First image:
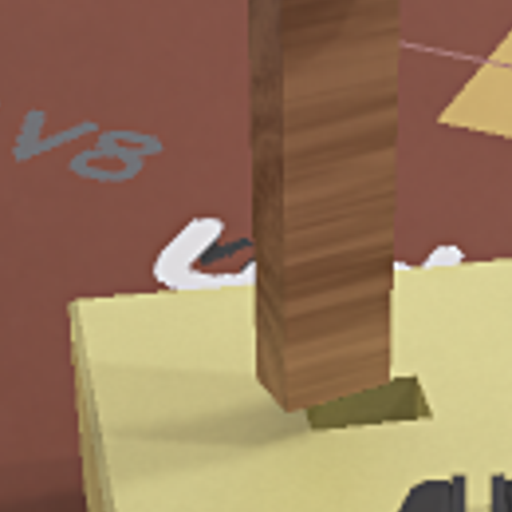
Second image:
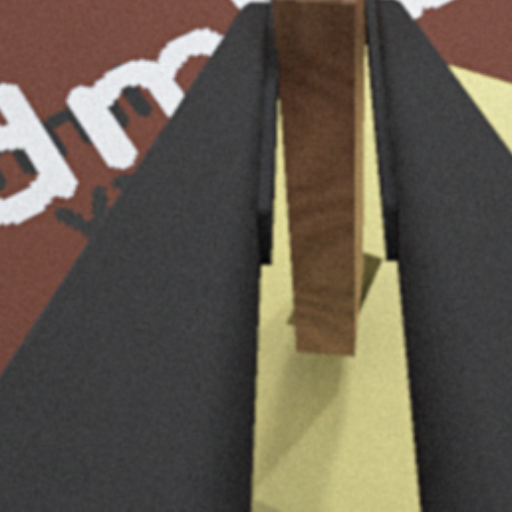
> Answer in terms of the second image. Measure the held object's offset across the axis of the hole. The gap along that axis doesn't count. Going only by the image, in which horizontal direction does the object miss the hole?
Leftward
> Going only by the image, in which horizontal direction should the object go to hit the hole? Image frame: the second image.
Rightward
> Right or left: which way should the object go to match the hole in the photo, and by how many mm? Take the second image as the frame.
Right, 0.6 mm
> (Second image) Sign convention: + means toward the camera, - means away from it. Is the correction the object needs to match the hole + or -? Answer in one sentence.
The correction is -.
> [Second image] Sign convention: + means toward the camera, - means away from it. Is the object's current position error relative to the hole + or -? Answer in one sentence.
The error is +.
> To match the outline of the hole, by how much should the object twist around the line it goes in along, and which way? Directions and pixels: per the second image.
Clockwise, 17°.
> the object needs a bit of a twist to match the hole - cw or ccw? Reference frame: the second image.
cw
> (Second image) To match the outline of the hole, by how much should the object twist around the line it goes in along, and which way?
Clockwise, 17°.
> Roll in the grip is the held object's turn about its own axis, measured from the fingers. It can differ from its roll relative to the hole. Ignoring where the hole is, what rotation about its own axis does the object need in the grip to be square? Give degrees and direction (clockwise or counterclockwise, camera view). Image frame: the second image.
7° counterclockwise
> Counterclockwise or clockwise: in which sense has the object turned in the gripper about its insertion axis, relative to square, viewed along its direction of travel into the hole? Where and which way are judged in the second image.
Clockwise
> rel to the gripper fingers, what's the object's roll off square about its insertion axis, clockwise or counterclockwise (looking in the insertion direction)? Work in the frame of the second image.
clockwise
